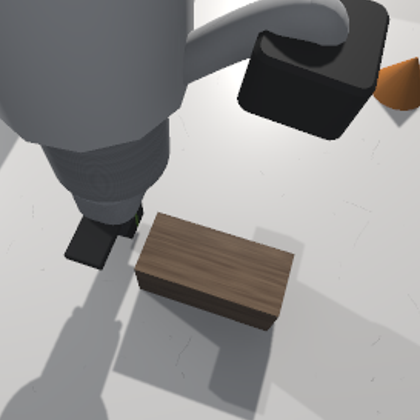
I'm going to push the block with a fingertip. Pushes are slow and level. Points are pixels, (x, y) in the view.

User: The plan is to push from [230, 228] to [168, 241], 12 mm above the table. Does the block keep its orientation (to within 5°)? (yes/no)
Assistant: no
